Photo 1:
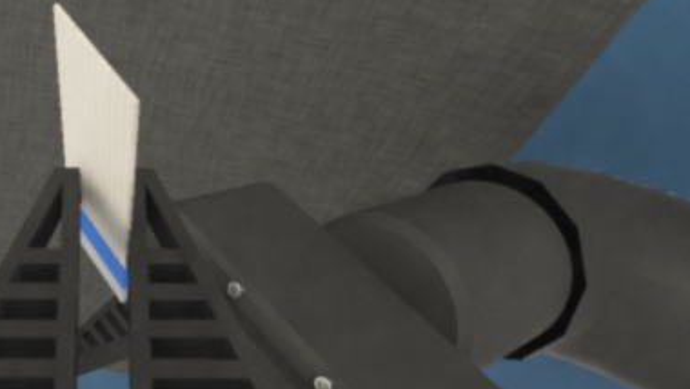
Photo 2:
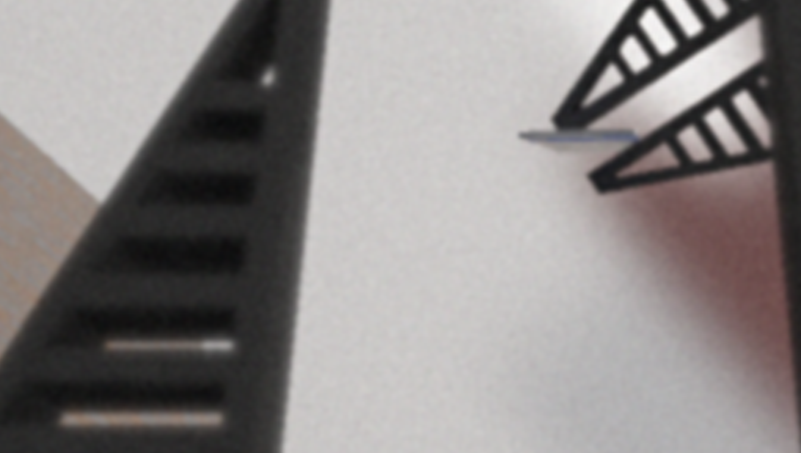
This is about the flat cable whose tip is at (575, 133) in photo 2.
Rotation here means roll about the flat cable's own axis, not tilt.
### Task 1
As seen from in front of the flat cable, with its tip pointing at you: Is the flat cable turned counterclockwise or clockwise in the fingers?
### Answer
Clockwise
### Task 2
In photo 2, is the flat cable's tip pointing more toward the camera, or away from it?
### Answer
Toward
